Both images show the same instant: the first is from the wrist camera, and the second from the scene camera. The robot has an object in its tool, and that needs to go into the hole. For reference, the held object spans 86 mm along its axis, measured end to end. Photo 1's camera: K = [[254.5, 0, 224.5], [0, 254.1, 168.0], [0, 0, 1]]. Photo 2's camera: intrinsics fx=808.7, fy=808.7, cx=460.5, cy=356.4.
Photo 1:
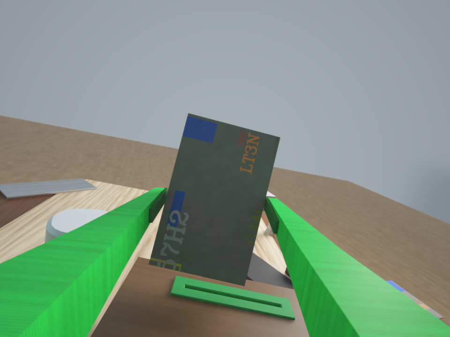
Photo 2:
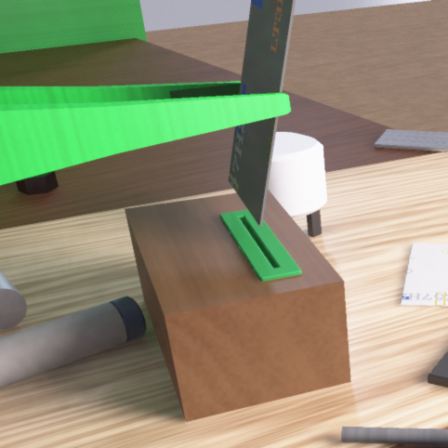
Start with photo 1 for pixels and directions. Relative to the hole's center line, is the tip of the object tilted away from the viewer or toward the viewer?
toward

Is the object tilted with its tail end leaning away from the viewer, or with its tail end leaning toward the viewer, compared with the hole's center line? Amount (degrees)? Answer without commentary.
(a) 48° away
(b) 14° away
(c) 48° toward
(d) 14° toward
b

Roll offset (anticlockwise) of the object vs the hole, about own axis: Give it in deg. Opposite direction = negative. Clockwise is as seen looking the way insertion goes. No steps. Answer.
0

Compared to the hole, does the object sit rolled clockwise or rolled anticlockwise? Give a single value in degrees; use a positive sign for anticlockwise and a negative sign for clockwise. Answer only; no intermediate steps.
0

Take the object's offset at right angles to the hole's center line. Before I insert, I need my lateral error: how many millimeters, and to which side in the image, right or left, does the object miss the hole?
22.3 mm, left

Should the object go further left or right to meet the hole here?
right

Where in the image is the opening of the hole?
(233, 296)

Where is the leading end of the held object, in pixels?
(197, 275)

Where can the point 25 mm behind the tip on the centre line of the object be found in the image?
(208, 230)

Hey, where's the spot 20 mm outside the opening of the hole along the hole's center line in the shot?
(242, 264)

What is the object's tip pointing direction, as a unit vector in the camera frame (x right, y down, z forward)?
[-0.24, 0.97, -0.05]

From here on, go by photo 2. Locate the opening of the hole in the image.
(257, 239)

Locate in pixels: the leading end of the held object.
(243, 202)

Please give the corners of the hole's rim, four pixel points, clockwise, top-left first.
(238, 216), (243, 216), (278, 266), (273, 267)

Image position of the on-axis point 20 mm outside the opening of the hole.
(251, 190)

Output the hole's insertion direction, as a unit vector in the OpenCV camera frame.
[-0.01, 0.85, 0.52]

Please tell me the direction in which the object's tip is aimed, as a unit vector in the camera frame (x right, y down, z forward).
[-0.24, 0.87, 0.42]

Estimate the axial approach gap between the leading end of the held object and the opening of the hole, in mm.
7.3

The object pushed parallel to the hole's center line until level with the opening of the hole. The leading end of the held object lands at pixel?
(246, 219)

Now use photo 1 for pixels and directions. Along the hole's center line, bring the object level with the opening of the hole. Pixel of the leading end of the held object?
(194, 286)

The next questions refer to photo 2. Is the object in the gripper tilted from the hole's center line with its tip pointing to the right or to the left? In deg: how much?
14° left

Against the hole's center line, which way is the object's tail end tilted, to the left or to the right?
right

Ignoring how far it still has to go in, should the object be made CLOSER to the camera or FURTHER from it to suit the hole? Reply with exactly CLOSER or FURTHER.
CLOSER

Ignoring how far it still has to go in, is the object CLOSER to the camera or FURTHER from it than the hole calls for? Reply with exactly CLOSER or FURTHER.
FURTHER
